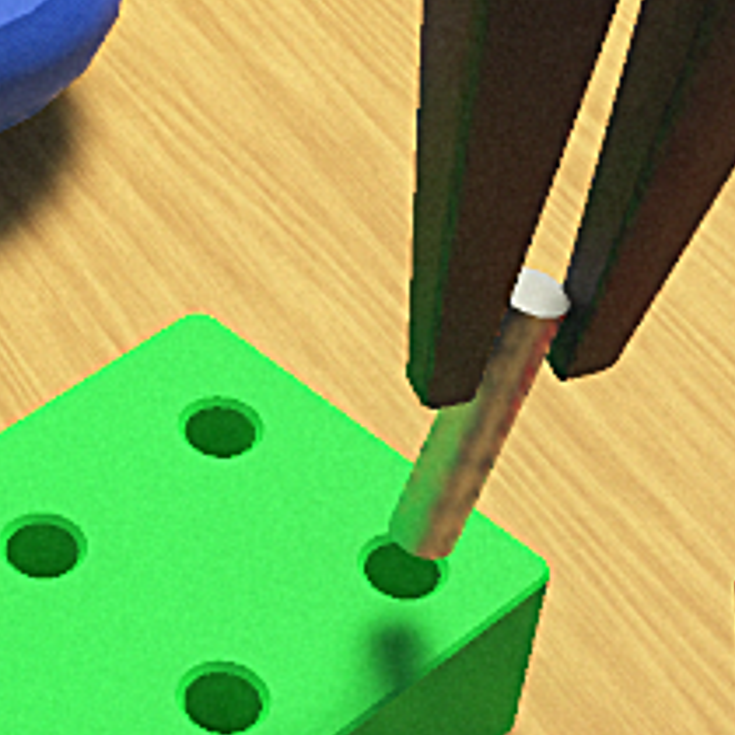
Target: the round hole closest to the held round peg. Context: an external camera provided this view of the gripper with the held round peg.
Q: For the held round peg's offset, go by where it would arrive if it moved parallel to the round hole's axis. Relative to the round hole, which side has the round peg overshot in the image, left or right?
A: Right
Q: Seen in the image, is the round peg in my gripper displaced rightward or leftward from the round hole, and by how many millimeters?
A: Rightward, 1.3 mm
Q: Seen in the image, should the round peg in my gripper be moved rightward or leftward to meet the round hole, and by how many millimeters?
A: Leftward, 1.3 mm
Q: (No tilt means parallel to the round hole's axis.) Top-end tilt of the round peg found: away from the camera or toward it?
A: The top end is tilted 6° away from the camera.
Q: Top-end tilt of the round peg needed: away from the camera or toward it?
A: The top end needs tilting 6° toward the camera.
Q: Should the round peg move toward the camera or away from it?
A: away
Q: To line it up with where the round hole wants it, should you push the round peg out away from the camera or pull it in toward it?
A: Push out
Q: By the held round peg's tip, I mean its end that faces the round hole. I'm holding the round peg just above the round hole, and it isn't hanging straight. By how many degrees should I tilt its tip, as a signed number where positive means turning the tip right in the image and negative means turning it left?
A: 11°
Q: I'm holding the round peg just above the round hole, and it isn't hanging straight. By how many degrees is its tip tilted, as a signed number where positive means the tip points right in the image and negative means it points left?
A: -11°
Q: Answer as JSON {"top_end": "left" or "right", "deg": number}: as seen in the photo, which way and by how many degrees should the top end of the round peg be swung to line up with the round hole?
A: {"top_end": "left", "deg": 11}
